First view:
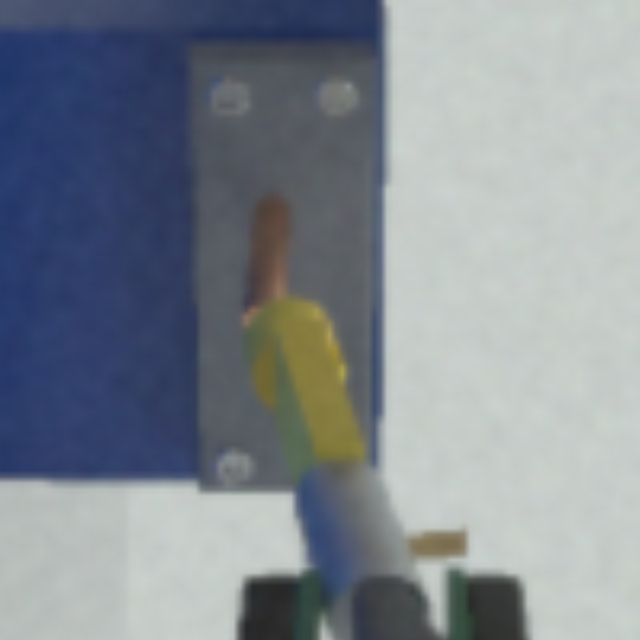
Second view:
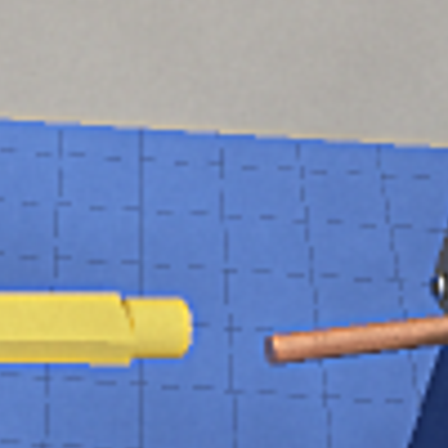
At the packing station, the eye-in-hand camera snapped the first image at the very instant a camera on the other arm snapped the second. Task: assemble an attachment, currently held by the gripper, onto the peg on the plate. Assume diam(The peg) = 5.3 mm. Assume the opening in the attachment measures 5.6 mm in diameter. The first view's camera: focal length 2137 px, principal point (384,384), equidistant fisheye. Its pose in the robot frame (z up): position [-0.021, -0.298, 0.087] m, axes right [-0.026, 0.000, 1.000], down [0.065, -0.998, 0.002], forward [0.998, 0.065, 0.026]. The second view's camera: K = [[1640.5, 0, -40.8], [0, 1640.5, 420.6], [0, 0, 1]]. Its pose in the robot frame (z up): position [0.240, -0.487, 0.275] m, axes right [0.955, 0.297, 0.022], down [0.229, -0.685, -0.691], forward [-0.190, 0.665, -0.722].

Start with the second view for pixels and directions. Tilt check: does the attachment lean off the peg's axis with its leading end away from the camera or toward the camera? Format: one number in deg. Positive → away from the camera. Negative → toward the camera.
6
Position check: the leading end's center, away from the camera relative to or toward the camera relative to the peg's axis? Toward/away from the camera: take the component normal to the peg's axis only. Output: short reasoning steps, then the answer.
The second view: leading end at (181,328), peg at (269,350)
The first view: leading end at (286,337), peg at (263,326)
Let g be the gap along the axis, d the offset away from the second view's camera, and s the offset downward in the second view
s ≈ -5.6 mm
In the second view it looks 14.5 mm out along the axis: 0.94 g + 0.33 d = 14.5
In the first view it looks 2.7 mm across the axis (right is positive): -0.76 d - 0.65 s = 2.7
Solving: g = 15.0 mm, d = 1.2 mm
So: away
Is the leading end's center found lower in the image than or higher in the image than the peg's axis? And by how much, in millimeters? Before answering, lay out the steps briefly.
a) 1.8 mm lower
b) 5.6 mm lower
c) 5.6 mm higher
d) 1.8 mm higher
Leading end at (181,328), peg at (269,350)
Gap along the axis ≈ 14.9 mm
Pushed straight on, it lands at (263,318)
Its miss has a component of 32.4 px up in the image
Scale that way ≈ 5.77 px/mm
Offset = 32.4 / 5.77 = 5.6 mm
So: c
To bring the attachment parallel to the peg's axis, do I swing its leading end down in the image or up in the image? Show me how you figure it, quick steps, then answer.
Leading end at (181,328)
20 mm back along its center line: (70,328)
If it were straight, that would be at (68,341)
The difference has a component of 12.4 px up in the image
At about 5.89 px/mm, that's 12.4 / 5.89 = 2.1 mm
Its back end leans asin(2.1 / 20) = 6° that way, so its leading end points down in the image
So: up
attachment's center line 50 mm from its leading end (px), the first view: (355,546)
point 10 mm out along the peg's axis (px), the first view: (261,360)
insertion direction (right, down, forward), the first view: [-0.02, -0.41, 0.91]
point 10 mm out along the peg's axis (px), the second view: (214,357)
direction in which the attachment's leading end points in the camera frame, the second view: [0.97, -0.02, 0.25]
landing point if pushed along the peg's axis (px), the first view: (288,289)
